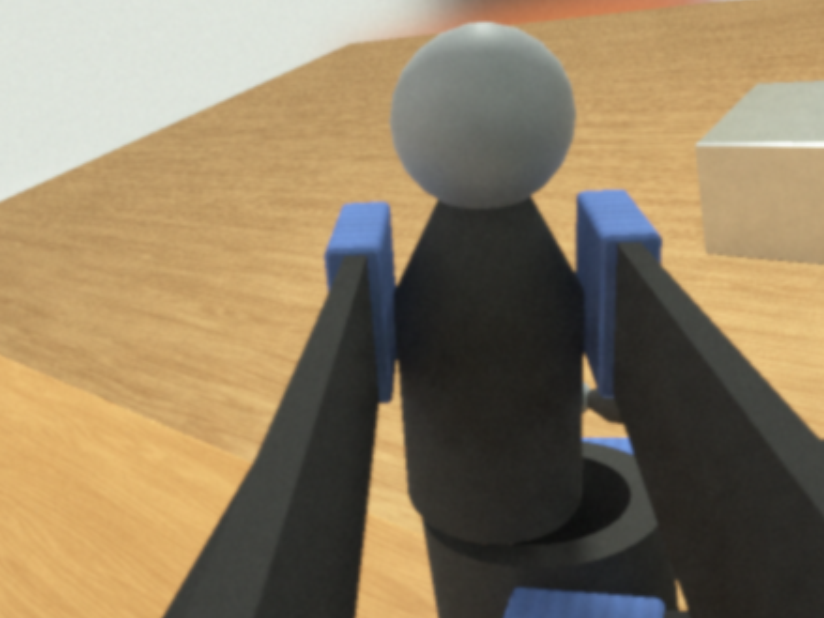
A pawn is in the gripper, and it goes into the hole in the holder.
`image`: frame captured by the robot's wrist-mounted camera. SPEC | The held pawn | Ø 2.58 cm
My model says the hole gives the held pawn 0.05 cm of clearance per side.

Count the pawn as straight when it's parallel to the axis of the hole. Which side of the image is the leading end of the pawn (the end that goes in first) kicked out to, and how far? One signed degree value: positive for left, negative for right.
5.5°
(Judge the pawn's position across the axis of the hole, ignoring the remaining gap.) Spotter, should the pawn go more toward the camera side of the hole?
No
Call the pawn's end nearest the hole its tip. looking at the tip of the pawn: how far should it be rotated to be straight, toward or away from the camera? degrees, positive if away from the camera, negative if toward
-8.2°
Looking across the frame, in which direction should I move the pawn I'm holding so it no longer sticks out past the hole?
To the right.
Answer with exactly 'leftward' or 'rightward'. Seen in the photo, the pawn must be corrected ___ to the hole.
rightward
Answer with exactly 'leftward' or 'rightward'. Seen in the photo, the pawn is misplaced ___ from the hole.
leftward
